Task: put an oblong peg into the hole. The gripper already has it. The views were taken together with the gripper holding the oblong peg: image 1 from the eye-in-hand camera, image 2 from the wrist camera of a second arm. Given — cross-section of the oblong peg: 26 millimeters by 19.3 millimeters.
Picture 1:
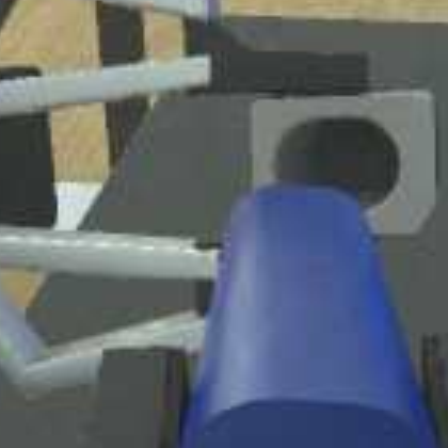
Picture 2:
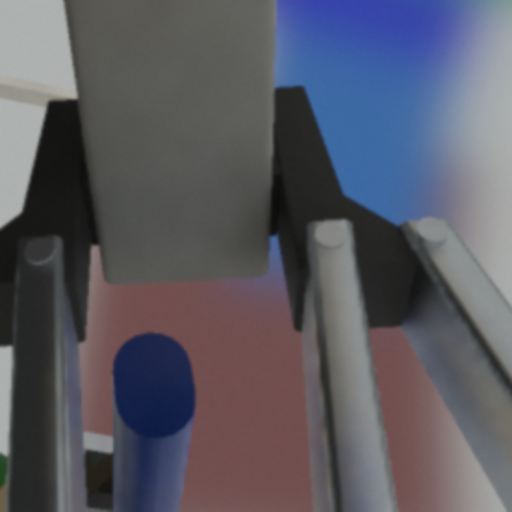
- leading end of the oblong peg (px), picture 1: [298, 237]
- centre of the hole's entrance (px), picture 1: [335, 166]
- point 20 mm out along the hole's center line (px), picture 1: [324, 172]
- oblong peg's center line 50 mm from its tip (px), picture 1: [301, 307]
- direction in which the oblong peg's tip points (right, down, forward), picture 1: [0.02, -0.21, 0.98]
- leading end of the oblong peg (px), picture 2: [153, 382]
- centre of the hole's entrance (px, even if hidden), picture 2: [182, 207]
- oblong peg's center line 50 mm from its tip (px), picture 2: [148, 463]
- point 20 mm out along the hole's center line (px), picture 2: [186, 275]
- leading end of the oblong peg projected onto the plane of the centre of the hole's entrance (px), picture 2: [136, 210]
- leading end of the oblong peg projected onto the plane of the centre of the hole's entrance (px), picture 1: [336, 208]
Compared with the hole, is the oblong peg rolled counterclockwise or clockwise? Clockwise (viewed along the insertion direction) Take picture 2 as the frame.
clockwise
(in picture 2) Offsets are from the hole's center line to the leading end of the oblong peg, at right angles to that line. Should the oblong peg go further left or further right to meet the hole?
right
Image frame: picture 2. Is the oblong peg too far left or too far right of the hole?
left
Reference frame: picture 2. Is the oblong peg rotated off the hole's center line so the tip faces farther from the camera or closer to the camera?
closer
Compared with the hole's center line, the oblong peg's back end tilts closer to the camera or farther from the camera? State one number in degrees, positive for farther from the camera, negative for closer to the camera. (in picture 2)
9
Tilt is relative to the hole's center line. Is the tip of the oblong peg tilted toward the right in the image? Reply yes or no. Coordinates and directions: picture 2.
yes
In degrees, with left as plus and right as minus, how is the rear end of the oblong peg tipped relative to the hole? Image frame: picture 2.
+5°
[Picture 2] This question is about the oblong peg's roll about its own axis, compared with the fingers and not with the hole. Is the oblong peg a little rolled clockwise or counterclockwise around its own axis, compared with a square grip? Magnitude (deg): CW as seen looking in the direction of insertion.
clockwise, 6 deg
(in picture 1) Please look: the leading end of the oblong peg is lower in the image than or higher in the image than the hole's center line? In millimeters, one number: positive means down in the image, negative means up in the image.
9.2
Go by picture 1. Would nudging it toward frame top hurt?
No
